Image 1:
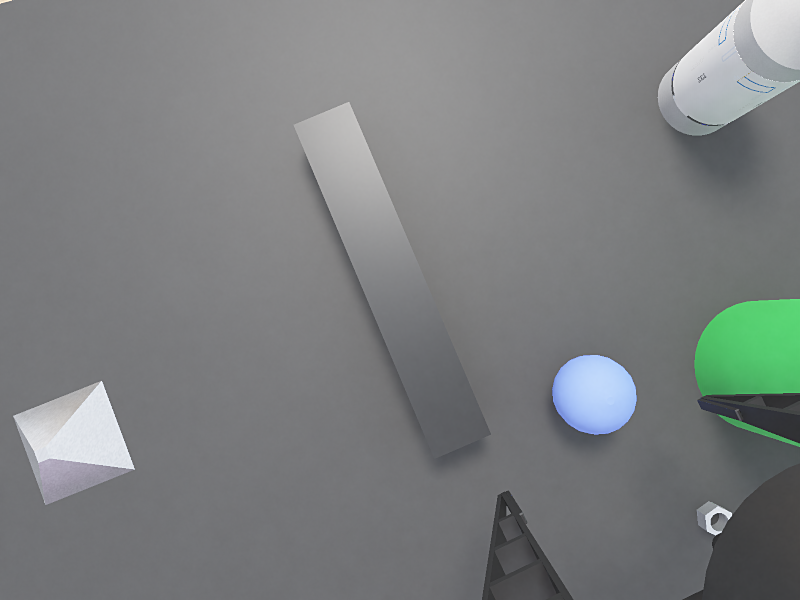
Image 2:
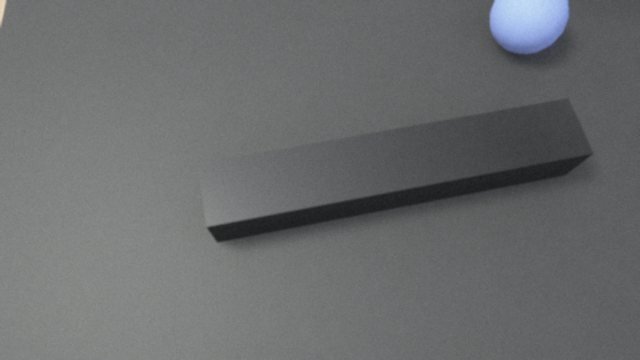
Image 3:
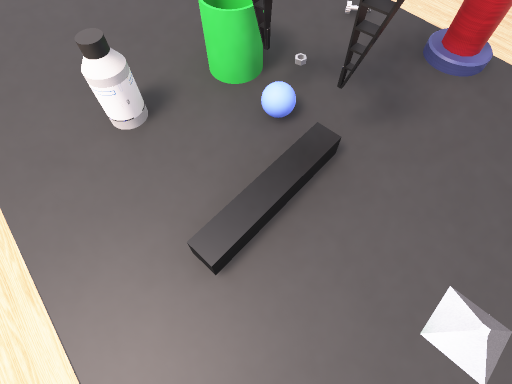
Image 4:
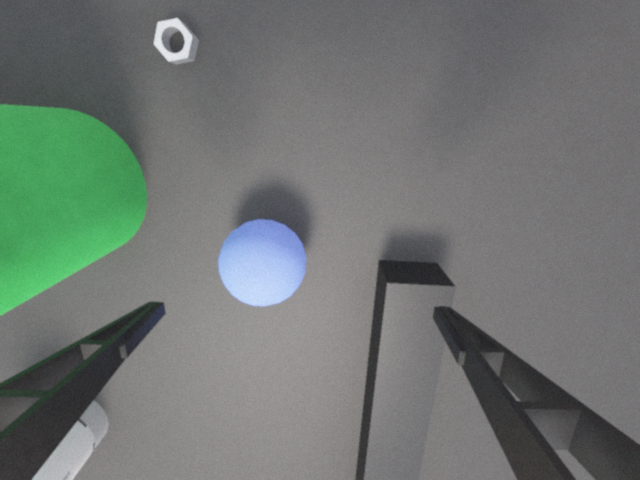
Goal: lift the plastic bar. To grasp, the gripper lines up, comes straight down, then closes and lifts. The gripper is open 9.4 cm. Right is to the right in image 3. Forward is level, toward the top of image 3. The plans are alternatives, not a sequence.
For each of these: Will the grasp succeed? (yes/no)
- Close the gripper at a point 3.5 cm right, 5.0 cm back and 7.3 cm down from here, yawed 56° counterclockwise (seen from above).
no
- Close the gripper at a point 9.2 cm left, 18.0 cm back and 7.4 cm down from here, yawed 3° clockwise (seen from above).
yes
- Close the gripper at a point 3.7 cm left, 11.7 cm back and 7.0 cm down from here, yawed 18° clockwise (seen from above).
yes
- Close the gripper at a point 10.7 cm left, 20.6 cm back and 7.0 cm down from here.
no
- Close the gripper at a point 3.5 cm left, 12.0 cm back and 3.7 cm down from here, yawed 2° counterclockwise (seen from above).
no
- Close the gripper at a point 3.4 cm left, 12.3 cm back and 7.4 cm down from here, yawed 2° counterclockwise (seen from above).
yes
